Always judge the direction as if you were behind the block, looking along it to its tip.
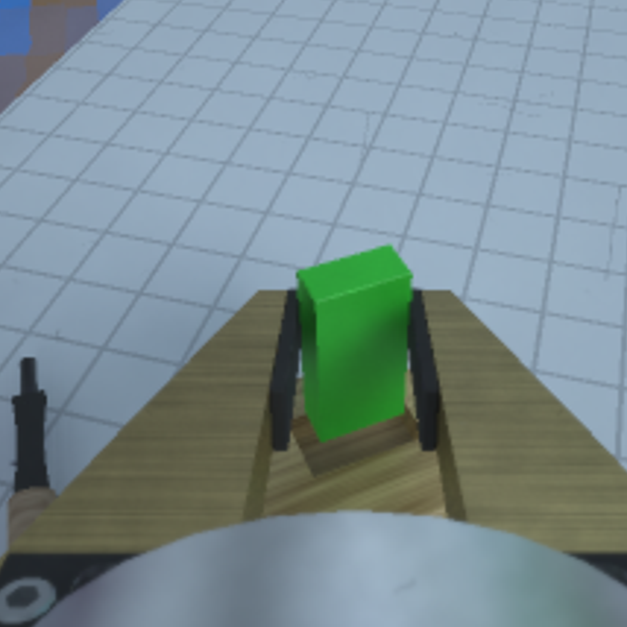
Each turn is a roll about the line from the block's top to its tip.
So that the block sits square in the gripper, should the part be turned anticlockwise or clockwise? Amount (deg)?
clockwise, 24°

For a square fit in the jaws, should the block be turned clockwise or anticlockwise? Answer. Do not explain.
clockwise
